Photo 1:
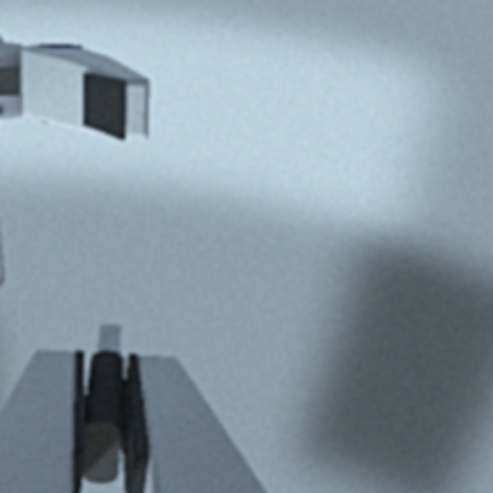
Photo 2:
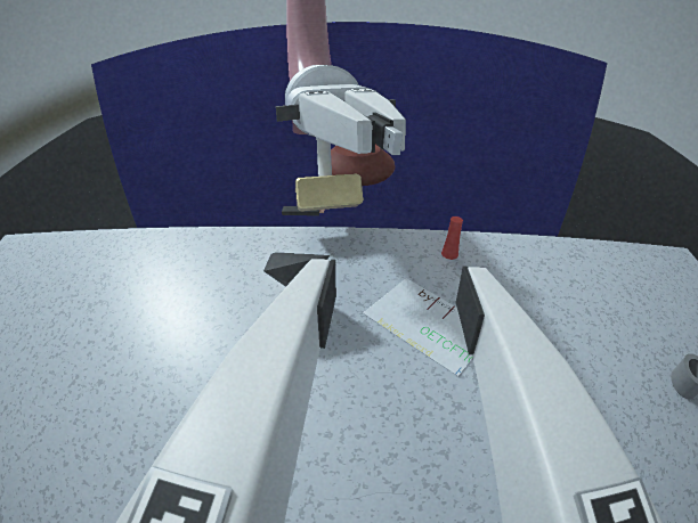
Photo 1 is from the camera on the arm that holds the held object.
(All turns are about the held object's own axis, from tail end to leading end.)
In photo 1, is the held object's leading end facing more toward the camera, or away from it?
away
